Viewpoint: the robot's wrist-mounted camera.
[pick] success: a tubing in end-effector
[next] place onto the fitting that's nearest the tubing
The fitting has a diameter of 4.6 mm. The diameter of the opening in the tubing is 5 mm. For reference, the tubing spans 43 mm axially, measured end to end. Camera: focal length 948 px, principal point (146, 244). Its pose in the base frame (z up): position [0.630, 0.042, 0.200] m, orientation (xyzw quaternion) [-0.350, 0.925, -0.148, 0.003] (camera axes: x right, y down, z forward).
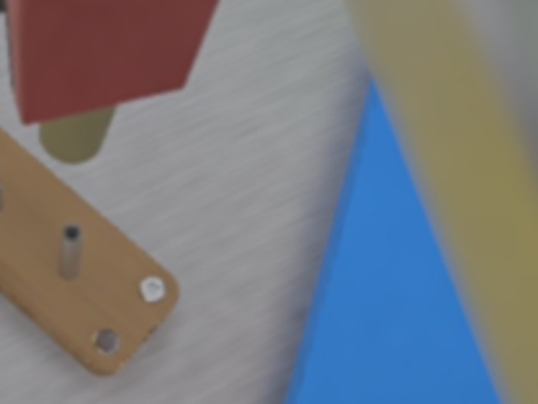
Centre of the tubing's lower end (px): (71, 134)
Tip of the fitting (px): (72, 232)
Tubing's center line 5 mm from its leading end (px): (75, 120)
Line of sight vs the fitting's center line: 17°
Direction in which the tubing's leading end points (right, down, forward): [-0.20, 0.32, 0.93]
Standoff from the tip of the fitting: 27.9 mm
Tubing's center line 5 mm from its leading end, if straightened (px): (71, 121)
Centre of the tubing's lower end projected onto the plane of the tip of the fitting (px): (67, 194)
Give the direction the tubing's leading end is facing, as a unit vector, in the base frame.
[0.05, 0.11, -0.99]
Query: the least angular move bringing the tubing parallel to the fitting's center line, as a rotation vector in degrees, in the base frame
[-6, 3, 0]
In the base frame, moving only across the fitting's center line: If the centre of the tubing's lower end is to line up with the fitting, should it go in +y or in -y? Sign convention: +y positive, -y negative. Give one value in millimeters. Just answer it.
4.9
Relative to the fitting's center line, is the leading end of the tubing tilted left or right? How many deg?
Left, 6°
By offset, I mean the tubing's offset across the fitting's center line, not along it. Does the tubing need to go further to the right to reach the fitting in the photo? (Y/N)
Y
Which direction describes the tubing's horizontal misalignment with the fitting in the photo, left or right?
Left
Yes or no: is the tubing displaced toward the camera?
No
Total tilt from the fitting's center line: 7°
